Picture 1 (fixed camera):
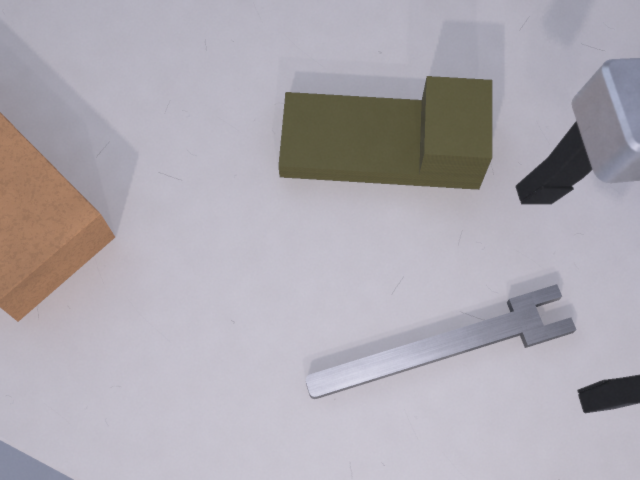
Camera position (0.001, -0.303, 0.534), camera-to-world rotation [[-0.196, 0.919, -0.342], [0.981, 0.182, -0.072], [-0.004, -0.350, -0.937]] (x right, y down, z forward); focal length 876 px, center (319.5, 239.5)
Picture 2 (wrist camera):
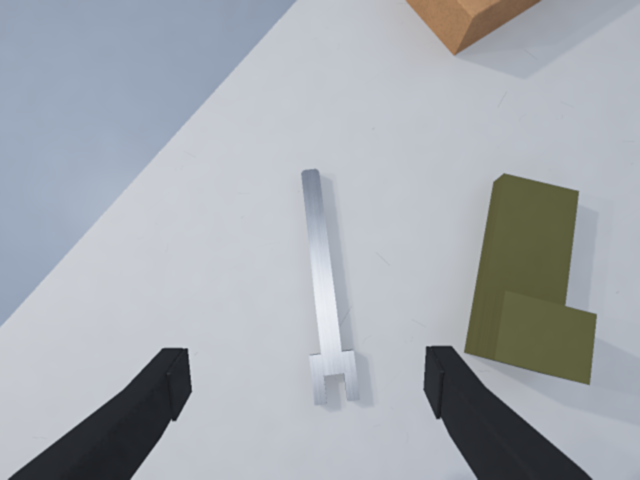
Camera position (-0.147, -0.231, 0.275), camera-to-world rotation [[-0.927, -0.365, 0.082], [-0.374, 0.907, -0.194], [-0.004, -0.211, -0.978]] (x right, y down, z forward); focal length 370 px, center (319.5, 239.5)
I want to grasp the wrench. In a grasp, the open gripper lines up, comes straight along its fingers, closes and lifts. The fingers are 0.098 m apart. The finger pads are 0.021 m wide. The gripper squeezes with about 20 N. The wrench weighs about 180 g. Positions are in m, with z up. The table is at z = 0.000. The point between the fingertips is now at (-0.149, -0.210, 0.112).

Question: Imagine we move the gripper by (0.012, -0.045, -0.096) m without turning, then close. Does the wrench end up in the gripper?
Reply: No

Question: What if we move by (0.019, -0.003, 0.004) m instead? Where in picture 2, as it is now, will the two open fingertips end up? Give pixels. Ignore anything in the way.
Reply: (149, 346) and (386, 344)

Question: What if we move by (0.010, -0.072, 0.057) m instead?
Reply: (200, 153) and (518, 151)

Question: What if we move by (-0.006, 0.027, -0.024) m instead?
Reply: (194, 424) and (404, 422)

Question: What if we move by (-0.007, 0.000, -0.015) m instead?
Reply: (216, 371) and (430, 370)

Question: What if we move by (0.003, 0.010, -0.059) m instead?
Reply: (214, 370) and (386, 369)

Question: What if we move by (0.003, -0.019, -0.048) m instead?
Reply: (231, 322) and (407, 321)

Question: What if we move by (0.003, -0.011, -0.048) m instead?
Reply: (224, 336) and (401, 334)
